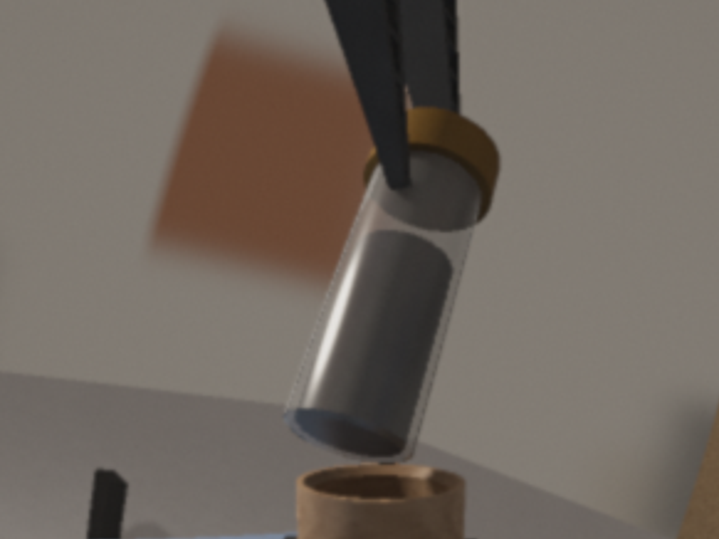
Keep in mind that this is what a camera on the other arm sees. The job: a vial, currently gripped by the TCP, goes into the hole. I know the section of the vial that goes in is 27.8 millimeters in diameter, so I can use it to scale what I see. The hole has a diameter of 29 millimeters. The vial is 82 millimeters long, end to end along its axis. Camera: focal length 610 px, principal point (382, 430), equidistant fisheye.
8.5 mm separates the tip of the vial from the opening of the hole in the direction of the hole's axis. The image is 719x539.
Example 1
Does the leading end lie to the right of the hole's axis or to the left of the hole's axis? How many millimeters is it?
Left, 7.1 mm

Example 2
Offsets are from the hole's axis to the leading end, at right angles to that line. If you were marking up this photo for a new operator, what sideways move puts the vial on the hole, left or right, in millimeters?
Right, 7.1 mm

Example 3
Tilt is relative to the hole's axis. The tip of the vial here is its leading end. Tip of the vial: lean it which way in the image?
Right

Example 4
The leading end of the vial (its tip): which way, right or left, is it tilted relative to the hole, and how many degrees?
Left, 16°

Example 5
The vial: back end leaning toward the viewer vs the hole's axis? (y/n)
No

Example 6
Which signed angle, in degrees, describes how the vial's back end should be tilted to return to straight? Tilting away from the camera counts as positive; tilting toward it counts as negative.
-26°

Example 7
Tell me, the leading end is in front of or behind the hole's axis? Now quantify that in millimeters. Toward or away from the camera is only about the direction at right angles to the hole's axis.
Unclear from this view: somewhere between 10.0 mm in front and 0.0 mm. A closer look or another angle would help.
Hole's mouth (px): (381, 479)
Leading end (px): (346, 441)
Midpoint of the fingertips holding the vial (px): (429, 206)
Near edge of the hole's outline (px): (383, 496)
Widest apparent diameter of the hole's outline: 138 px
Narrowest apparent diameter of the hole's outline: 30 px
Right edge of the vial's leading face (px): (405, 458)
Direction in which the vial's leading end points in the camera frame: [-0.27, 0.91, -0.31]
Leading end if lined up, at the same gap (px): (381, 439)
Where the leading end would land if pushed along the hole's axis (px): (346, 482)
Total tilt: 30 deg
